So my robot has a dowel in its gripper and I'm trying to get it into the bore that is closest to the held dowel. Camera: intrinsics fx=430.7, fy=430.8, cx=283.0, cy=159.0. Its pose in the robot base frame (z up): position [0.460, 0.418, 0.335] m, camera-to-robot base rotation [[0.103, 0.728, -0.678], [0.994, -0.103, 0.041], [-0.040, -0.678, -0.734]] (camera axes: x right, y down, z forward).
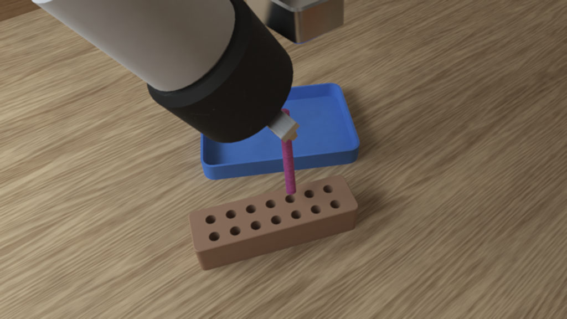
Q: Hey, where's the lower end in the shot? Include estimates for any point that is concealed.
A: [291, 192]
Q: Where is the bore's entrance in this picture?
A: [290, 198]
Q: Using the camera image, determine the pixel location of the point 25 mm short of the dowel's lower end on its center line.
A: [289, 168]
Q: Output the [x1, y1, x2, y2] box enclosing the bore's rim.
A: [285, 194, 295, 203]
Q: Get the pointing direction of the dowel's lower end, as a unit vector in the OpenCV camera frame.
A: [0.08, 0.84, 0.54]
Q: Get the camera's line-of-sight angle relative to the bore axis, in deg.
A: 37.5
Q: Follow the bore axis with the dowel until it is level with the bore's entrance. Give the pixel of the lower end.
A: [291, 200]
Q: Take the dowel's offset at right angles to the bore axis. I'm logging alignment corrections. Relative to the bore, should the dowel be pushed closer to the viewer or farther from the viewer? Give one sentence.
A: It should be pushed farther from the viewer.
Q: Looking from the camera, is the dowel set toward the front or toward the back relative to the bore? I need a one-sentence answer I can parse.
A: It is set toward the front.
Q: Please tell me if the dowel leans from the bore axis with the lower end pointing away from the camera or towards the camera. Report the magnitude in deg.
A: 14.4° towards
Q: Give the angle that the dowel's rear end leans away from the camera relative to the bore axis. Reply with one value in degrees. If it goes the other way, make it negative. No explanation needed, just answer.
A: 14.4
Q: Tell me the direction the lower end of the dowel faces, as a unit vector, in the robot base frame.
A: [0.25, 0.02, -0.97]
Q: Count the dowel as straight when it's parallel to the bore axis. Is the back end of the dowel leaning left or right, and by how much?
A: Left, 2.3°
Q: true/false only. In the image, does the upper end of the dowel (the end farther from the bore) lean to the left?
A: true
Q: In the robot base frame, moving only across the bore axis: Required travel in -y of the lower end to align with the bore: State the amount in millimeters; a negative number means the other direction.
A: 1.1
